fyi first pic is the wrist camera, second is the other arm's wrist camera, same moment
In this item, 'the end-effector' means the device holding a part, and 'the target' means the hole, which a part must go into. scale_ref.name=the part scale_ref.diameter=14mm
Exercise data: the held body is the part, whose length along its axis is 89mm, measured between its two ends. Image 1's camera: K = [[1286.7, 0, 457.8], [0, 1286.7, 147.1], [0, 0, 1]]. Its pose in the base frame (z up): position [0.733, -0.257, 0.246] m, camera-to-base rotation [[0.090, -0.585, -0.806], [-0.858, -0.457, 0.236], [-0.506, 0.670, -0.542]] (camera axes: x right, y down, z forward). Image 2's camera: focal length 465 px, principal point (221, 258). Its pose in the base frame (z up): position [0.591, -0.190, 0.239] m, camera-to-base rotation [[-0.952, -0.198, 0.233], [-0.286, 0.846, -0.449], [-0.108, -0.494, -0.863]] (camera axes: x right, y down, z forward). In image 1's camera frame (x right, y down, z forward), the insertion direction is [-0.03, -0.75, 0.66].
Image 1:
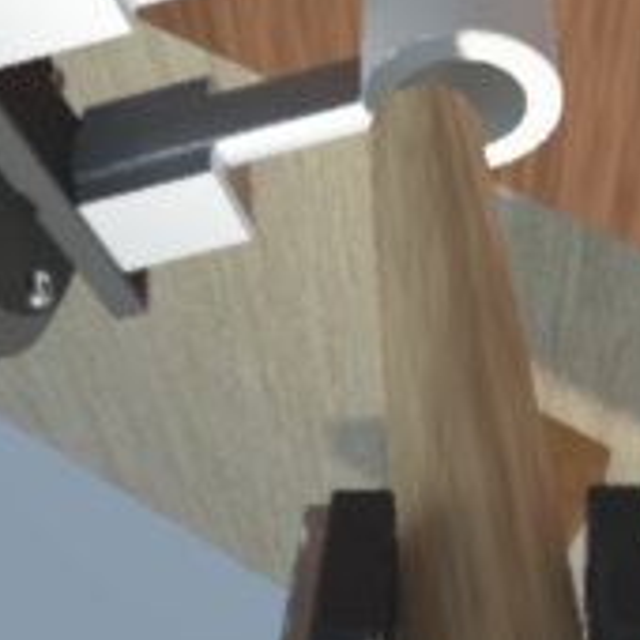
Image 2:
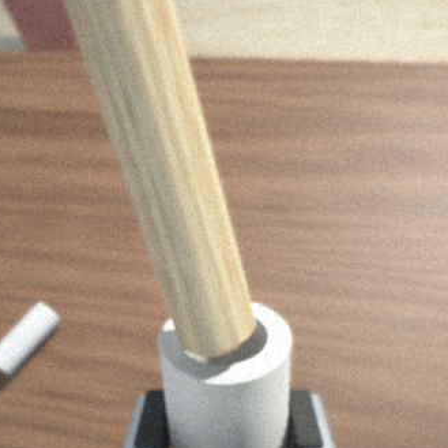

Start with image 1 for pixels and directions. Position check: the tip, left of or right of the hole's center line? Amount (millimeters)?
left, 4.7 mm
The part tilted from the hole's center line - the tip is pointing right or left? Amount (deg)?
left, 4°
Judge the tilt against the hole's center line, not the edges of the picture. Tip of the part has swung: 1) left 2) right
1
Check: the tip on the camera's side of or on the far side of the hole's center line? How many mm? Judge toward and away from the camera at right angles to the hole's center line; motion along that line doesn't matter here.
far side, 0.3 mm
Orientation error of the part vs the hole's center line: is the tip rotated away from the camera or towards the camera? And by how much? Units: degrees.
away, 14°
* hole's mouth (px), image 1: (461, 106)
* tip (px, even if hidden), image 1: (422, 124)
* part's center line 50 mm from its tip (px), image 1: (464, 431)
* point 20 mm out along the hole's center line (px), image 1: (466, 235)
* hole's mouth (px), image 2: (224, 335)
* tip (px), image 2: (219, 340)
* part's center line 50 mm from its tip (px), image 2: (129, 36)
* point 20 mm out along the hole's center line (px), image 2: (220, 239)
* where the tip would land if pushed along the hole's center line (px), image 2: (220, 351)
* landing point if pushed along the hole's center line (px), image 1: (422, 108)
